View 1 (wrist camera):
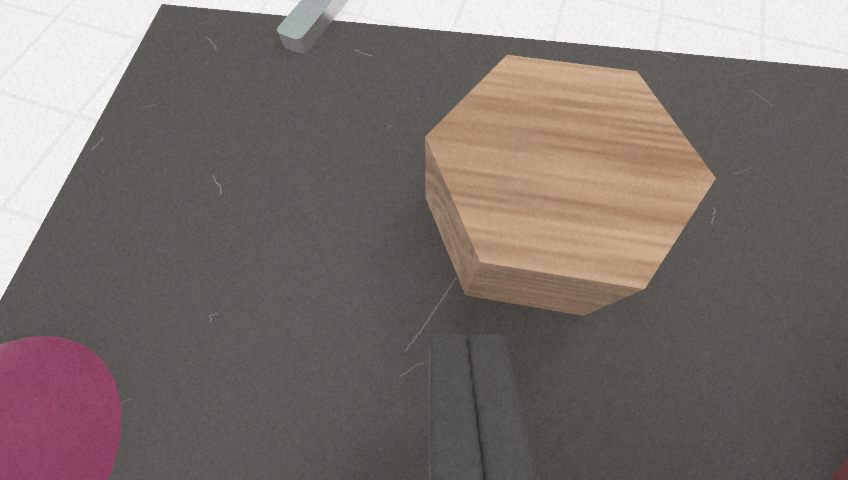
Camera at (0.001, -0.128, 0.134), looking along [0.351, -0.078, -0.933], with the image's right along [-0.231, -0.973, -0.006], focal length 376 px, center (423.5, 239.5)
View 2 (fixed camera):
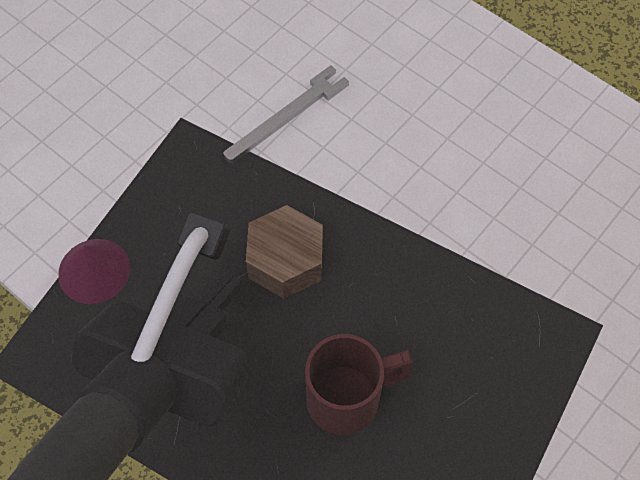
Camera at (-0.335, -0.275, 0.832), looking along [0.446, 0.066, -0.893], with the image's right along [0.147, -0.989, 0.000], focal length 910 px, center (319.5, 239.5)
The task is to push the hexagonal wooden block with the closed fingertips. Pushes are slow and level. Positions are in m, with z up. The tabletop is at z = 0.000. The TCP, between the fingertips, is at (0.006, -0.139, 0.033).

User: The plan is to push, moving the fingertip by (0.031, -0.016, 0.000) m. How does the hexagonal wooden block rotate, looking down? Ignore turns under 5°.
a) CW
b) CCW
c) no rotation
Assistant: a

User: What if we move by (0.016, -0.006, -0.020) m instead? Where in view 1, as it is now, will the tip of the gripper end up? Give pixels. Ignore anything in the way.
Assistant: (465, 302)

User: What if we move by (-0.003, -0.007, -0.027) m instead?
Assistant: (479, 361)
